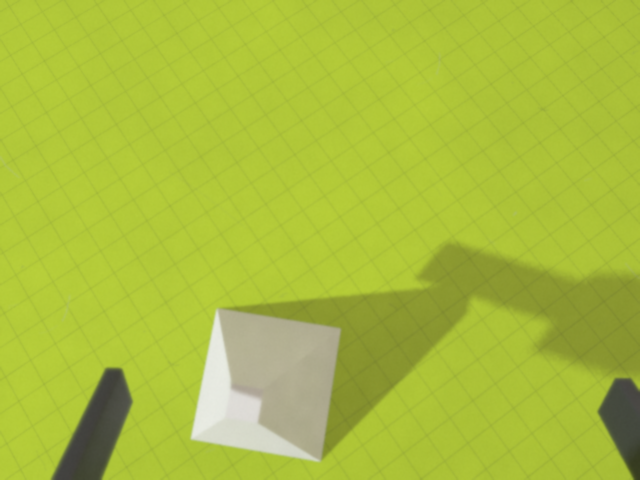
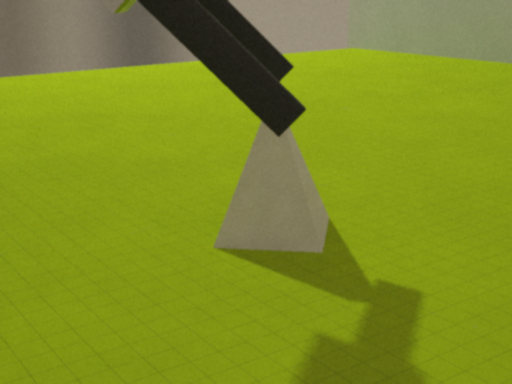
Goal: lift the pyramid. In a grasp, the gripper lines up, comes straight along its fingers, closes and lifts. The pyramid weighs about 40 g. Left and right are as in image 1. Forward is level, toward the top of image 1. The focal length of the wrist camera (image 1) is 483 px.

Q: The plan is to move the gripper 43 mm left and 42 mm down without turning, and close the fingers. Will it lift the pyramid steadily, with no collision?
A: Yes

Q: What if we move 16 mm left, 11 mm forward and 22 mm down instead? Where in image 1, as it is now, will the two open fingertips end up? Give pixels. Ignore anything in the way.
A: (105, 333) and (496, 341)

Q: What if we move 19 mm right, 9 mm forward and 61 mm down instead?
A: (253, 339) and (557, 345)
